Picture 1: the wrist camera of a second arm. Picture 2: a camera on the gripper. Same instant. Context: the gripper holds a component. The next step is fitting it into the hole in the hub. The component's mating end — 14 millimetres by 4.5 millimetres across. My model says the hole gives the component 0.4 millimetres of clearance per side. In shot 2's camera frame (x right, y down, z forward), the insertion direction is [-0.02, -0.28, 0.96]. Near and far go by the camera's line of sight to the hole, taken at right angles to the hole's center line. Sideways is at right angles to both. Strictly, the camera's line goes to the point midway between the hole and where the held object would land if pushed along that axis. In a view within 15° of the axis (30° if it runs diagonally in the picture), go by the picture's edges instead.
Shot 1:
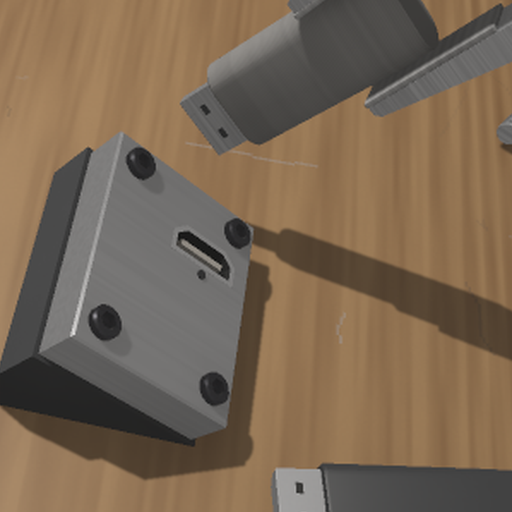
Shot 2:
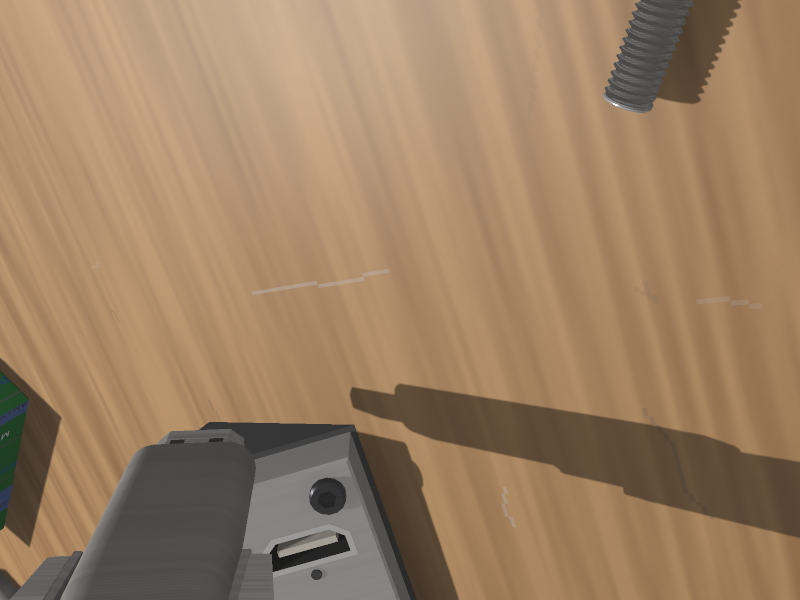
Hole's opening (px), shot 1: (204, 253)
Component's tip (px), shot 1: (202, 124)
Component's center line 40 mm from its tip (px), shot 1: (368, 26)
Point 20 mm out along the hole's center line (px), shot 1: (279, 212)
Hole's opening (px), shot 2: (306, 549)
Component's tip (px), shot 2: (201, 441)
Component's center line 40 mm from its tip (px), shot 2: (150, 595)
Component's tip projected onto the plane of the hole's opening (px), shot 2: (205, 432)
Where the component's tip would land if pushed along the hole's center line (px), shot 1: (191, 132)
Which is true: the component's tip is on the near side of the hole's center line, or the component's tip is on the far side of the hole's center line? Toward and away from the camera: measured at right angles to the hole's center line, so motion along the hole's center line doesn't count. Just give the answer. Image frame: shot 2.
Near side
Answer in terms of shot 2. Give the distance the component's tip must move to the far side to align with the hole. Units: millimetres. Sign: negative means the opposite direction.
+17.3
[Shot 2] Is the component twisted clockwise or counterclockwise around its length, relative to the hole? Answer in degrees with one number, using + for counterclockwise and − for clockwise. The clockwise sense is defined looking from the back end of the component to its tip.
-17
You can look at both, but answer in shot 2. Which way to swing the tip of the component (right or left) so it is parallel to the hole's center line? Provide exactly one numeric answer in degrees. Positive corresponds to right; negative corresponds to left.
+4
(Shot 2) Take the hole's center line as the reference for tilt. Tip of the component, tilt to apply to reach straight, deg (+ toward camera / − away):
2°
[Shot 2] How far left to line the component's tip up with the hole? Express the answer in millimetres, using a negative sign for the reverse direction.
-22.5
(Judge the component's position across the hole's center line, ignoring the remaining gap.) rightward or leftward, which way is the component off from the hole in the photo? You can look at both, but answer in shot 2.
leftward
